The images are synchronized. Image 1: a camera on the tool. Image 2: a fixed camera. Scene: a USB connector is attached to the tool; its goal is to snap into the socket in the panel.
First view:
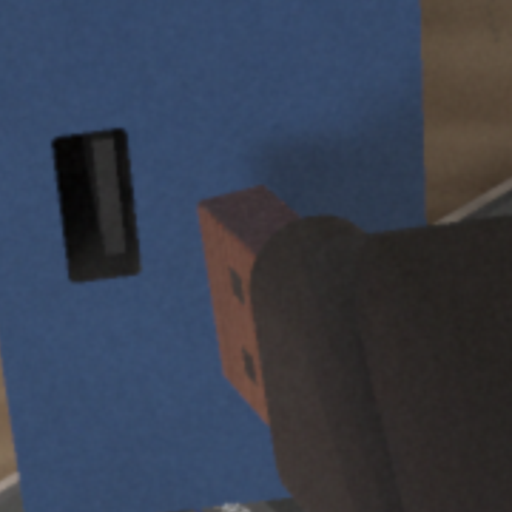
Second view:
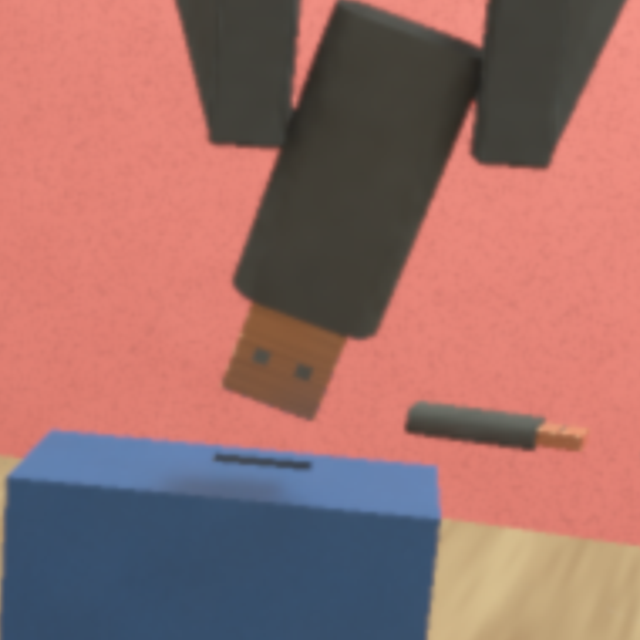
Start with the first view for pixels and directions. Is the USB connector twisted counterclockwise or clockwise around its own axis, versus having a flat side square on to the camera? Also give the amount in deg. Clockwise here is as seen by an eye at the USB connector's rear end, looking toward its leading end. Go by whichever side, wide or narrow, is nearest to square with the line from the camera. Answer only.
33° clockwise

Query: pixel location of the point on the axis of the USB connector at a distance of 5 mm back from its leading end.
[274, 311]

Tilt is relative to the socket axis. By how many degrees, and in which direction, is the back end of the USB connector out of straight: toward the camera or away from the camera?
15°, toward the camera

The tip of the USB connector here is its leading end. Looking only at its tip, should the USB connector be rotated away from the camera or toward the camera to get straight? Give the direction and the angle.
Toward the camera, 15°

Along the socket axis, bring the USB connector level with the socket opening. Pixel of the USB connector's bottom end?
[215, 185]

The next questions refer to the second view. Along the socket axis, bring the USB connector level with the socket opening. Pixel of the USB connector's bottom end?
[261, 475]

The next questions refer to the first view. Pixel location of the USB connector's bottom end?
[243, 280]

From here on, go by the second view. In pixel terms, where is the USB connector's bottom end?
[268, 399]

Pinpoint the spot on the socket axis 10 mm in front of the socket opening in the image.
[269, 383]

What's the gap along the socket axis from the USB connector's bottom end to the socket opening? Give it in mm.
9.4 mm

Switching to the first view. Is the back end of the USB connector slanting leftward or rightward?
It slants rightward.

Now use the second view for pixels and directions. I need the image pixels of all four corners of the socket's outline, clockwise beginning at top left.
[215, 453], [312, 462], [311, 470], [211, 461]

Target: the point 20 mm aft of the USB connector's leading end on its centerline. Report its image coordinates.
[327, 248]

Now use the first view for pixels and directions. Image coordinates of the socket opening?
[97, 207]

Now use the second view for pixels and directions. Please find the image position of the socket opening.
[262, 461]

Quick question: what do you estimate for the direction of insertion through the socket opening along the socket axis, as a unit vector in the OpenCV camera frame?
[-0.07, 0.96, 0.28]

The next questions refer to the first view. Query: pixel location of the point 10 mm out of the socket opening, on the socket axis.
[119, 308]

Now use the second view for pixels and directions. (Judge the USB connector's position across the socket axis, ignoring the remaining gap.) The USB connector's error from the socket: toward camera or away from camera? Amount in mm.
Toward camera, 7.8 mm.
